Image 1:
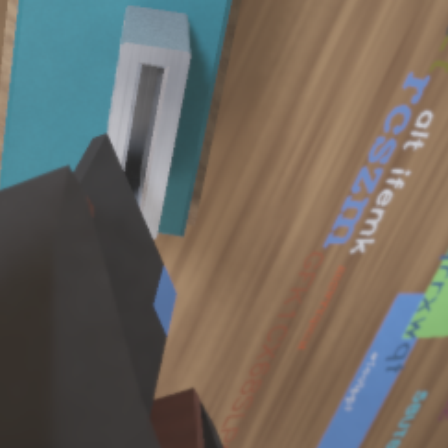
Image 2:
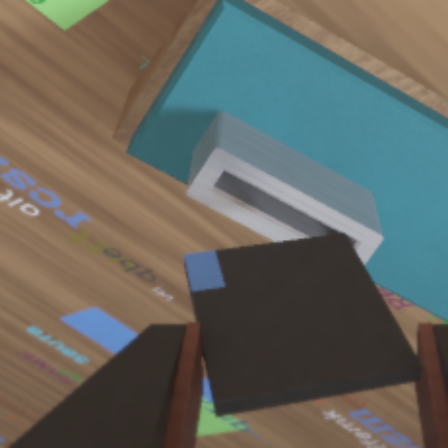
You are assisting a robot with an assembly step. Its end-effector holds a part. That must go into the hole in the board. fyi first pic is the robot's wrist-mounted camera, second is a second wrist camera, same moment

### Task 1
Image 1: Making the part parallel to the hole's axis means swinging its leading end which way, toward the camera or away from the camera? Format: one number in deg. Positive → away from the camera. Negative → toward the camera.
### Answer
-8
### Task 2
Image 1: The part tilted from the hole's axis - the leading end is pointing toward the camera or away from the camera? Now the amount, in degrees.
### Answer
Away, 8°
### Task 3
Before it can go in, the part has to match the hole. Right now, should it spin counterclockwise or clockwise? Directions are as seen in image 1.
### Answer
clockwise
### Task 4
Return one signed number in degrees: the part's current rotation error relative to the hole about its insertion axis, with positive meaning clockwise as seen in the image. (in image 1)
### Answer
-32
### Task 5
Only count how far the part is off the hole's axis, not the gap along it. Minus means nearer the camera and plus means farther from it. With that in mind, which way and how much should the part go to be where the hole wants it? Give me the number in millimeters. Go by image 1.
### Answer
-3.7 mm
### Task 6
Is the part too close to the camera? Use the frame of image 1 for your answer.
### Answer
No.
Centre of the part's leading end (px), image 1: [135, 215]
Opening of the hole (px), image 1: [139, 145]
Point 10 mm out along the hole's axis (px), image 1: [137, 184]
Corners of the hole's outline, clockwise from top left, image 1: [141, 66], [164, 69], [138, 218], [116, 215]
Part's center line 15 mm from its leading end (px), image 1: [113, 275]
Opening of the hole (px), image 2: [286, 216]
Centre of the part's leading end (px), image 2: [266, 249]
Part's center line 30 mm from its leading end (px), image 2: [317, 380]
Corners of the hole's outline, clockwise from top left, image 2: [223, 172], [357, 243], [346, 258], [213, 187]
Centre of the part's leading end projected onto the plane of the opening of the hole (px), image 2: [265, 206]
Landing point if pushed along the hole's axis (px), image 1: [137, 167]
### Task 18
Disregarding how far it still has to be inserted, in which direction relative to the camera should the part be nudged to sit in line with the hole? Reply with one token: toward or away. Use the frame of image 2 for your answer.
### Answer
away
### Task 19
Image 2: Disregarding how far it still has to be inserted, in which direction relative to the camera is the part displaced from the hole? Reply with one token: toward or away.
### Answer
toward
